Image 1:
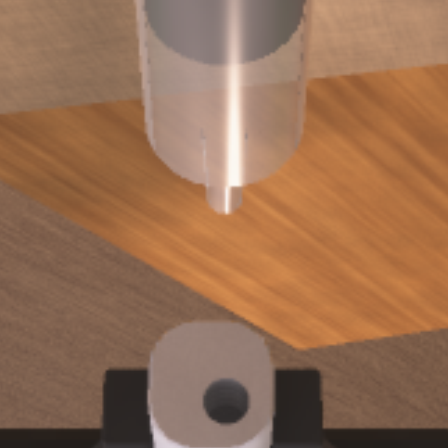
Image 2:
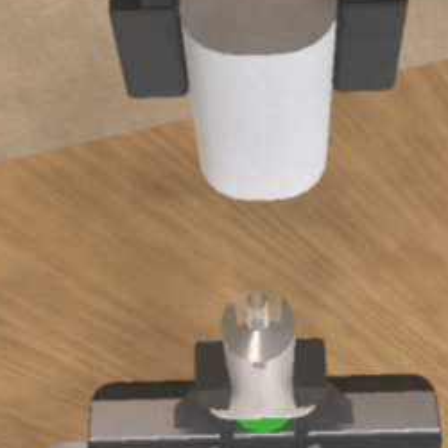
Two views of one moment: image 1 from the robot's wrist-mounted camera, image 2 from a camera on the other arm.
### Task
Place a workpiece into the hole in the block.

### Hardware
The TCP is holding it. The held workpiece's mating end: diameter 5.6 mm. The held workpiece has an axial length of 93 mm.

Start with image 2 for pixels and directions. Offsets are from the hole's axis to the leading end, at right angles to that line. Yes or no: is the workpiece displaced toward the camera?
No
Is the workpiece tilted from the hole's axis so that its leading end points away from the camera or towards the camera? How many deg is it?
towards, 5.6°
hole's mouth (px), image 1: (226, 401)
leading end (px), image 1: (224, 198)
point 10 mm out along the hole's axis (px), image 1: (226, 382)
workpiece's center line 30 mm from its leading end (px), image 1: (224, 62)
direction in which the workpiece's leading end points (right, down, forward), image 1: [0.01, 0.63, 0.78]
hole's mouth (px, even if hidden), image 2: (247, 158)
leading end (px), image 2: (256, 300)
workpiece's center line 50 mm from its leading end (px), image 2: (260, 358)
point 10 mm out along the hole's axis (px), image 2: (249, 189)
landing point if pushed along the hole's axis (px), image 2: (247, 132)
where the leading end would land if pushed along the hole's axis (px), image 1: (225, 370)
